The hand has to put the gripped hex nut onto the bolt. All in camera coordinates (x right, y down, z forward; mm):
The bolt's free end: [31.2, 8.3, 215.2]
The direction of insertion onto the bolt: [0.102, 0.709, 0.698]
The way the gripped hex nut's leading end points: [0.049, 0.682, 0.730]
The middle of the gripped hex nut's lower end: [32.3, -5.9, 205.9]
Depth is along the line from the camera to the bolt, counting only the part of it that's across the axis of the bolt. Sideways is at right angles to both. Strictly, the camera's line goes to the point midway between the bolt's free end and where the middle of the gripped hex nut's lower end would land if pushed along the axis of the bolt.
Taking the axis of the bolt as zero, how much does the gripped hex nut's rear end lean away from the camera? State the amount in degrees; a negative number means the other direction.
-2
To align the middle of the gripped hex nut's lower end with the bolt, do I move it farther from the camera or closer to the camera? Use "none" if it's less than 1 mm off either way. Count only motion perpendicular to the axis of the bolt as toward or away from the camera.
Closer
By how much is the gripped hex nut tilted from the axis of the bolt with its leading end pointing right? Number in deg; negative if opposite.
-3
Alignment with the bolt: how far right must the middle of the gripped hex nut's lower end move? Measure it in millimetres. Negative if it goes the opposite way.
-2.5
